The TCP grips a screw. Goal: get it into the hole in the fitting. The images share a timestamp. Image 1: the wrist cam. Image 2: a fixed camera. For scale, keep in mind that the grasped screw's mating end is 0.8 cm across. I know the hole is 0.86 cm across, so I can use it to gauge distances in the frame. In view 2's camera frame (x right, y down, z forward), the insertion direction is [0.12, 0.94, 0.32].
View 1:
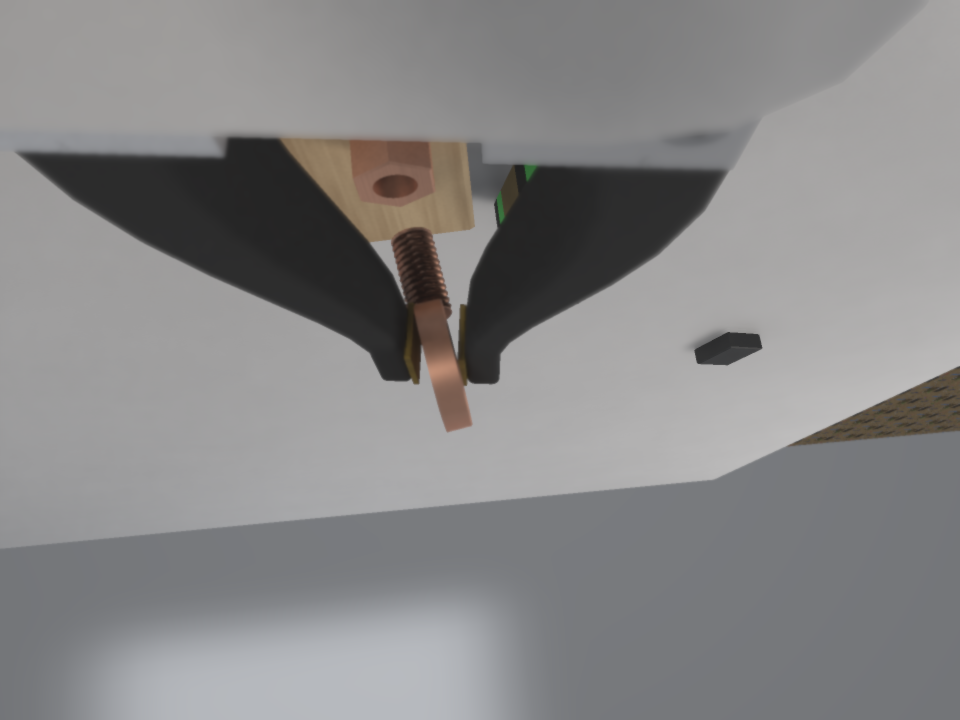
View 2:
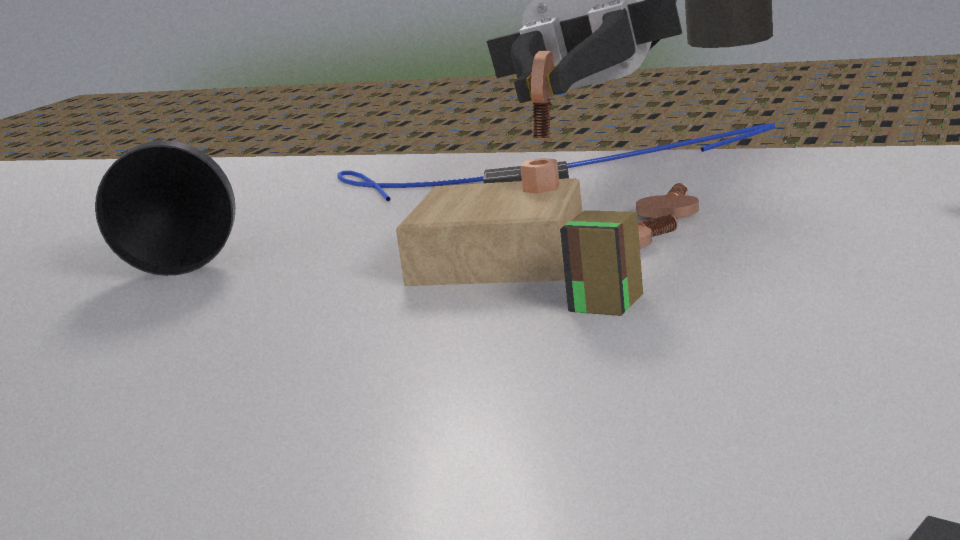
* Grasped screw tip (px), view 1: [411, 237]
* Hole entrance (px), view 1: [395, 186]
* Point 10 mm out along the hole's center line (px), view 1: [399, 234]
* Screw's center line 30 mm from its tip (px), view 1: [449, 388]
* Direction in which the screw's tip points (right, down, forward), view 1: [-0.25, -0.92, 0.31]
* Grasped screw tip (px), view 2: [540, 137]
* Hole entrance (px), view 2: [538, 162]
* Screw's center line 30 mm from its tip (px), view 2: [543, 67]
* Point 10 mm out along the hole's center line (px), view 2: [536, 139]
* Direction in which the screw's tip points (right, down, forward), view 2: [-0.01, 0.94, 0.34]
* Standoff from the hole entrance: 11 mm
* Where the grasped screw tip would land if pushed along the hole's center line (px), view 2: [543, 162]
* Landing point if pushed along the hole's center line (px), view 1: [405, 185]
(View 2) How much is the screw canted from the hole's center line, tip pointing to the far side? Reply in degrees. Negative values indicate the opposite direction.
1
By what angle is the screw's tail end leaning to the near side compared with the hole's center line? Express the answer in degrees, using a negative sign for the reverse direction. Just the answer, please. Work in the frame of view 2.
1
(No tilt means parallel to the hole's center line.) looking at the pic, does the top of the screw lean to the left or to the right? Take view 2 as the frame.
right
